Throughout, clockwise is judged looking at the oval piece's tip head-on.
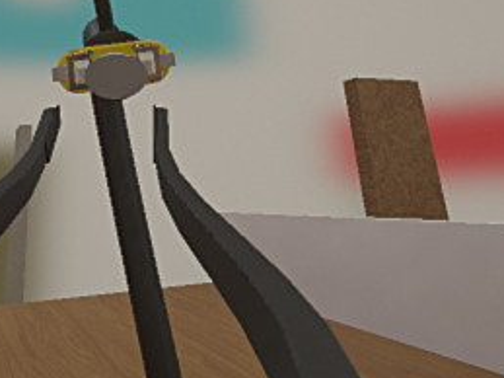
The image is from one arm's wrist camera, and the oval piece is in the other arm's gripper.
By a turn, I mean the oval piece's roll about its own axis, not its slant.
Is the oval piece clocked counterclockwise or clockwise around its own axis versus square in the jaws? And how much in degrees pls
Clockwise, 6.4 degrees
